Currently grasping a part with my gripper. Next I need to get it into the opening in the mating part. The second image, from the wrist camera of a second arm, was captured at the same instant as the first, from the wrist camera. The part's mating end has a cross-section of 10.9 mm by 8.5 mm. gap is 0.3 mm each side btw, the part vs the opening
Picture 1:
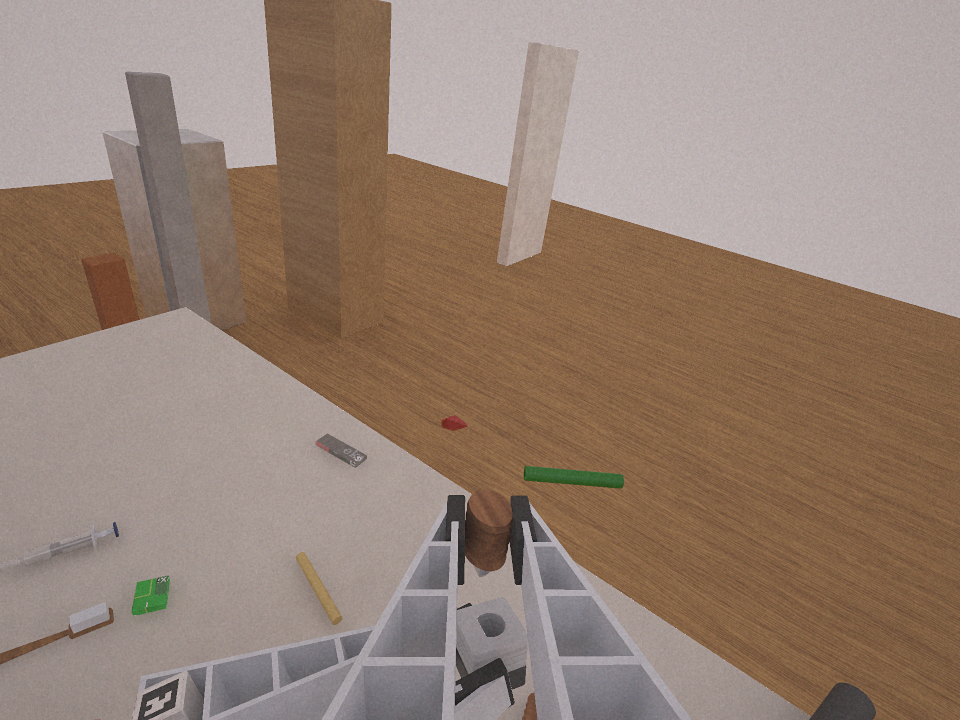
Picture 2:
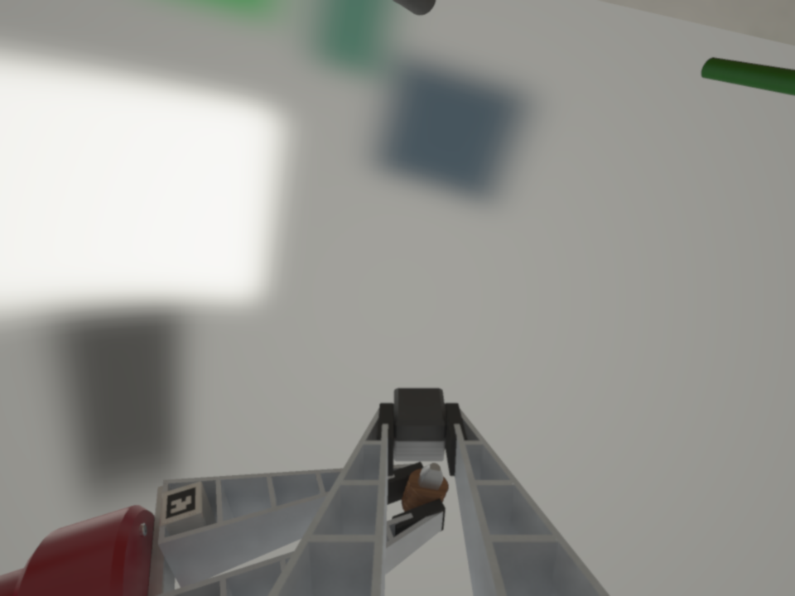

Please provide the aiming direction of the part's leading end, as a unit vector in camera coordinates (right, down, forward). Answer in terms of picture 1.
[-0.11, 0.88, 0.47]

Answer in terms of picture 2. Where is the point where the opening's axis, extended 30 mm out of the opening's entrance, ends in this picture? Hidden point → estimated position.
(416, 482)

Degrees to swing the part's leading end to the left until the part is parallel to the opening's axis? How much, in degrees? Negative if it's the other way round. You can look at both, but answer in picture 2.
12

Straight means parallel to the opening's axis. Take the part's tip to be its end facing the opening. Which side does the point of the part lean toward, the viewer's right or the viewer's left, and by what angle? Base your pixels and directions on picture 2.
The viewer's right, 12°

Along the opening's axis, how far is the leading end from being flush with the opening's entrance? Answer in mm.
17 mm

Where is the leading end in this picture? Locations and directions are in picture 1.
(480, 571)

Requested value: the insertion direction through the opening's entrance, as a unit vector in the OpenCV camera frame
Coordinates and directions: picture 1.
[-0.02, 0.95, 0.30]

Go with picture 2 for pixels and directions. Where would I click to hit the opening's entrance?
(418, 441)

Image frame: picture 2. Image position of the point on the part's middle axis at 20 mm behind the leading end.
(425, 492)

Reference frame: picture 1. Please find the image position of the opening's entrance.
(490, 624)

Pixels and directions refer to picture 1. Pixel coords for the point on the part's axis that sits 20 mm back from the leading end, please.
(486, 532)

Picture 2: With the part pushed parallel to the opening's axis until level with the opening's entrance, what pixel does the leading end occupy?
(436, 442)

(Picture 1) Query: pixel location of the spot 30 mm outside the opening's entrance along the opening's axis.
(492, 556)

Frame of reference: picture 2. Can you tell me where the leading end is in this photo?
(435, 467)

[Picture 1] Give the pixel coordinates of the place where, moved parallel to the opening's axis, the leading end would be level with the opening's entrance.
(479, 608)

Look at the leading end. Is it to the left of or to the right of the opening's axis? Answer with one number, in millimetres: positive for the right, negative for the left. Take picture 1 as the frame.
-4

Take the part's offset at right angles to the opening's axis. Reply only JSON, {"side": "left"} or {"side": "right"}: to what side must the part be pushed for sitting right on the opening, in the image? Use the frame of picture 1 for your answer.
{"side": "right"}
